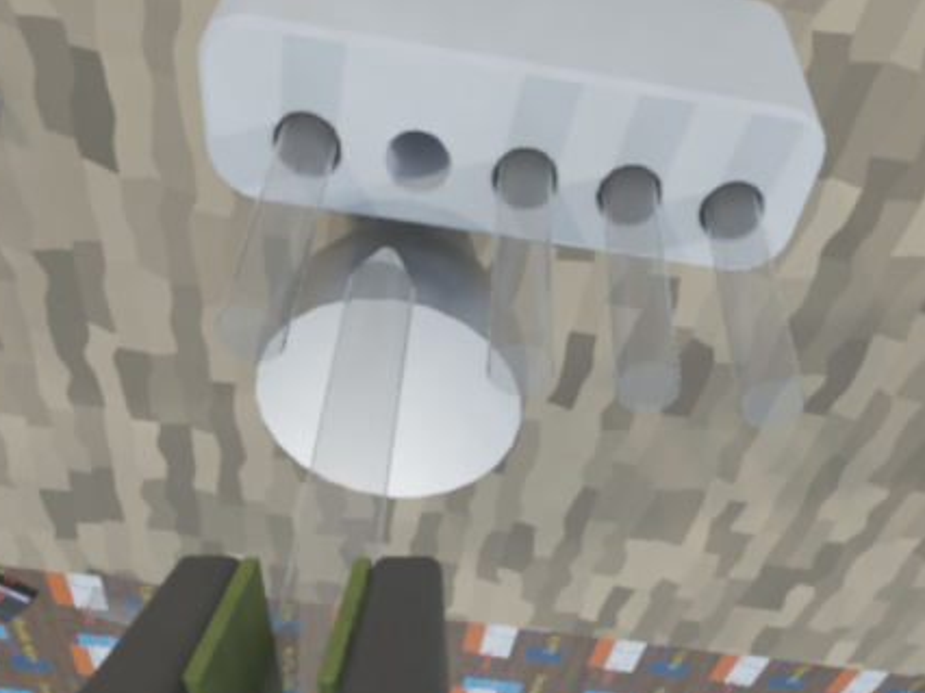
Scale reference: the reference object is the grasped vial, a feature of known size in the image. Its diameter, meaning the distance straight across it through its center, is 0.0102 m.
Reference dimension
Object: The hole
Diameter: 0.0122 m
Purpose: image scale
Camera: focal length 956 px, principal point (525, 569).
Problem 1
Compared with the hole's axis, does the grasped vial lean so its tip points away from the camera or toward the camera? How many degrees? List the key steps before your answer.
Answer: If it were straight, the grasped vial would be seen about 35° from end-on
It's seen about 35° from end-on
Its tail end leans 35 - 35 = 0°
=> 0°
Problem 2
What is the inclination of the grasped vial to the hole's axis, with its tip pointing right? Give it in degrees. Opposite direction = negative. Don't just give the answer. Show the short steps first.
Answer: Tip at (387, 254)
50 mm back along its center line: (347, 485)
If it were straight, that would be at (347, 485)
The difference has a component of 0.0 px right
At about 7.99 px/mm, that's 0.0 / 7.99 = 0.0 mm
Its tail end leans asin(0.0 / 50) = 0° that way
=> 0
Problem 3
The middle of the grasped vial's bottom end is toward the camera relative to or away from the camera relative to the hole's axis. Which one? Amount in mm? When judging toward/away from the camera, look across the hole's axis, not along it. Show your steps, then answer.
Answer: Tip at (387, 254), hole at (417, 163)
Gap along the axis ≈ 33.4 mm
Pushed straight in, it lands at (406, 145)
Its miss has a component of 14.8 px toward the camera
Scale that way ≈ 5.14 px/mm
Offset = 14.8 / 5.14 = 2.9 mm
=> toward, 2.9 mm
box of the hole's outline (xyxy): [384, 131, 450, 193]
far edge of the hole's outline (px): (412, 192)
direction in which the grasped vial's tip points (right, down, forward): [0.01, -0.79, 0.61]
